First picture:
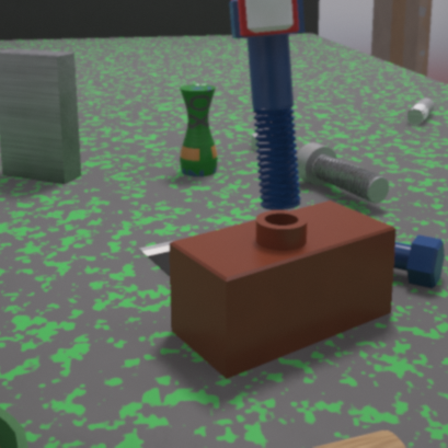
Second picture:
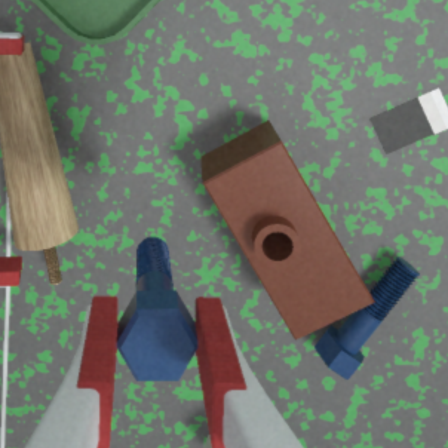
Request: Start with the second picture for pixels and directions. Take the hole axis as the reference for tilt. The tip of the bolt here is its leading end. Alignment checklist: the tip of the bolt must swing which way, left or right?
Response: right
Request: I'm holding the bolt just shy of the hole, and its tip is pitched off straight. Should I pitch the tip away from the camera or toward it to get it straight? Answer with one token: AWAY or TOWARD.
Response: TOWARD
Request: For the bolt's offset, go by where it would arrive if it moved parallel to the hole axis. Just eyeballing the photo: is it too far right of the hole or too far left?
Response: It's too far left.
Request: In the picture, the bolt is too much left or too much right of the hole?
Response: Too much left
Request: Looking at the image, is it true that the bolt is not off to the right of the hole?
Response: Yes
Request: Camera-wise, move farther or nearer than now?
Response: Farther
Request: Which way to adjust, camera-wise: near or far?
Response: Far.
